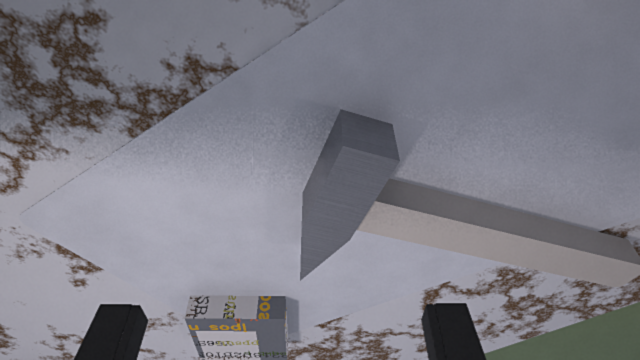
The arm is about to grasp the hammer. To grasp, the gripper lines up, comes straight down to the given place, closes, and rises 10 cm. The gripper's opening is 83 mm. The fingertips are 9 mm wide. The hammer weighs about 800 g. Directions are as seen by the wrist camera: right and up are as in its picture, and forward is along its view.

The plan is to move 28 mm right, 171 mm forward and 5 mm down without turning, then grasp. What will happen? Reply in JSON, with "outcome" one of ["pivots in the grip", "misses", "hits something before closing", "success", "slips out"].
{"outcome": "pivots in the grip"}

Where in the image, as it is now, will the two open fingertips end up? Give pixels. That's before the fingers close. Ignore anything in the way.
(285, 244) and (405, 243)

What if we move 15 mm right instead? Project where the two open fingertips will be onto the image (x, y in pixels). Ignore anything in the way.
(195, 311) and (472, 311)

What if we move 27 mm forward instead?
(175, 288) and (405, 288)

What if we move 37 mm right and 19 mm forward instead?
(275, 295) and (518, 294)

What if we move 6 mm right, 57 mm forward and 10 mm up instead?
(212, 248) and (405, 248)

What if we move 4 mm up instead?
(145, 296) and (423, 296)

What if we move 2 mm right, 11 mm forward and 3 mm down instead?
(164, 309) and (419, 308)

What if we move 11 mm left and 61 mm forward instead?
(176, 269) and (366, 269)
